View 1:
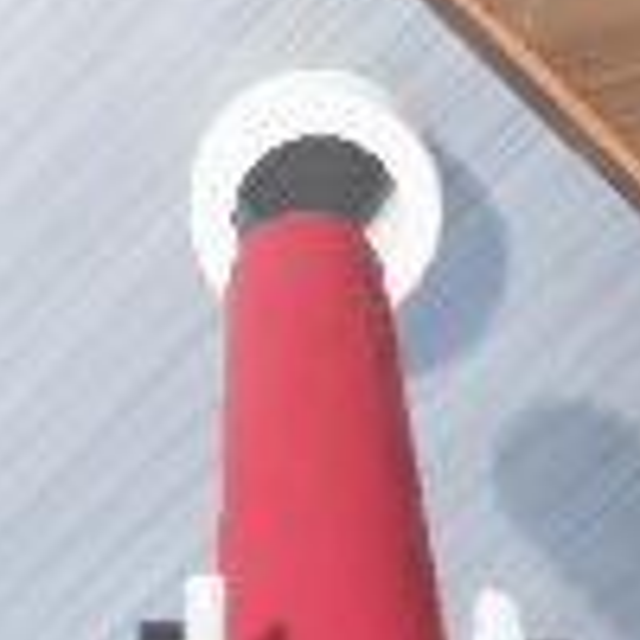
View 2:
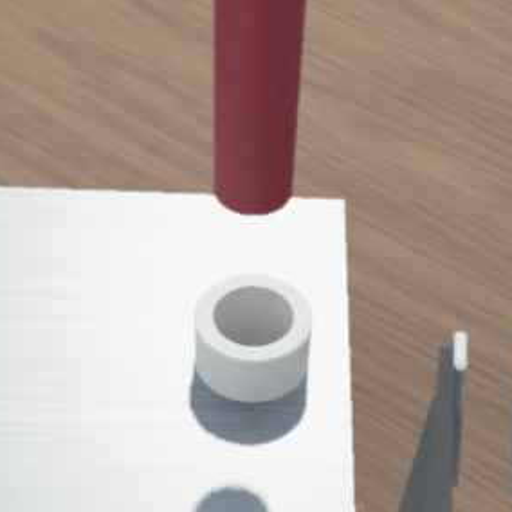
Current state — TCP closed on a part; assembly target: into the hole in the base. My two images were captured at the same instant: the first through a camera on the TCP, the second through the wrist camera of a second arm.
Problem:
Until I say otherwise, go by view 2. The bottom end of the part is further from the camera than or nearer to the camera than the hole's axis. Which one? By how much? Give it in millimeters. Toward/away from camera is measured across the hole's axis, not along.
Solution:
1.5 mm further

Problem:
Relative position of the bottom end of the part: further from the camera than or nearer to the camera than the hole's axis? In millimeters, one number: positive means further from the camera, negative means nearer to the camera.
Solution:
1.5

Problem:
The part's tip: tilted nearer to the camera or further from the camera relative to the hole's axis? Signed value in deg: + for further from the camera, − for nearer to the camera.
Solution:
-1

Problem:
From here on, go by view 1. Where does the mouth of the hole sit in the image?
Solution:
(316, 217)

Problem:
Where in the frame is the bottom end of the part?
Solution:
(305, 290)

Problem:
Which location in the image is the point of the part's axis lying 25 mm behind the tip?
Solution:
(311, 371)

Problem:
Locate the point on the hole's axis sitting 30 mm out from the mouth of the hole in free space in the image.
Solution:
(328, 307)

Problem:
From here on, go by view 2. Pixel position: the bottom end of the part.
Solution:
(252, 190)

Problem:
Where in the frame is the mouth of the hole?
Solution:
(253, 315)

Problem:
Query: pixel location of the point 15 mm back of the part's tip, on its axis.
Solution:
(255, 108)

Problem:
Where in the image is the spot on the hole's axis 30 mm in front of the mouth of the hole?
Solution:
(258, 180)

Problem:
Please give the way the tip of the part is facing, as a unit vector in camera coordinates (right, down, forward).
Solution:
[-0.05, 0.64, 0.77]

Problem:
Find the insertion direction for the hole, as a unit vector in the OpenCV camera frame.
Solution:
[-0.04, 0.62, 0.78]

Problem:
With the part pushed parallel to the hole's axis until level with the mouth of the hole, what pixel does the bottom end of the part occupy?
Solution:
(249, 309)

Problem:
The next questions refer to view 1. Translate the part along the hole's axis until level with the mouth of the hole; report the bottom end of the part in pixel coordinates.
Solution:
(297, 211)

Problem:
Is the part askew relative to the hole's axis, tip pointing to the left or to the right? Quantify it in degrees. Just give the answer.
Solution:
1° right

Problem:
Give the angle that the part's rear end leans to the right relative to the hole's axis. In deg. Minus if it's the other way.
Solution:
-1
